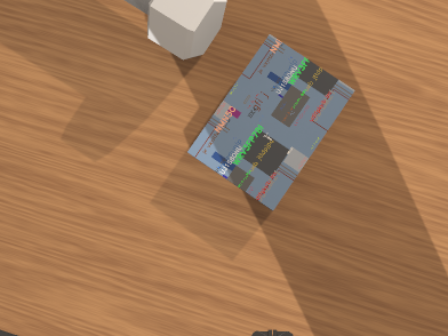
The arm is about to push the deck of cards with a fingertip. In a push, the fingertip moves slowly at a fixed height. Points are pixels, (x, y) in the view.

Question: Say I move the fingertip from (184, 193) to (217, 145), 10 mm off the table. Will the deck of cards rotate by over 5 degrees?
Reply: Yes.

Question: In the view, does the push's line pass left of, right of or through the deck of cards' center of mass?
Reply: Left of it

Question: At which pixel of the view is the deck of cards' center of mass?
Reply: (271, 124)

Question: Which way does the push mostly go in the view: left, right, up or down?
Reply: up
